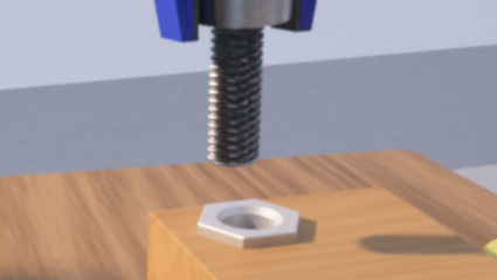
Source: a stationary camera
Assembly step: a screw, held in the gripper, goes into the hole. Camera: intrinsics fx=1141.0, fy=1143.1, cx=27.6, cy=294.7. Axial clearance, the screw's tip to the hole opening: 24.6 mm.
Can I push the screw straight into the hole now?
Not yet. Move the screw 6.3 mm to the right and 15.6 mm away from the viewer. Then guide it straight in.
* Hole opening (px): [249, 217]
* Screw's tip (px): [233, 159]
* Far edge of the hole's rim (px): [250, 208]
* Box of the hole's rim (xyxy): [222, 207, 276, 227]
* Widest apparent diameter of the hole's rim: 54 px
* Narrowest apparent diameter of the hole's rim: 19 px
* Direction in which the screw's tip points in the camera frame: [0.05, 0.90, 0.44]
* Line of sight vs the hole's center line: 69°
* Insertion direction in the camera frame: [0.02, 0.90, 0.43]
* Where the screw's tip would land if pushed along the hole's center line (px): [228, 234]
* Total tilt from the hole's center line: 2°
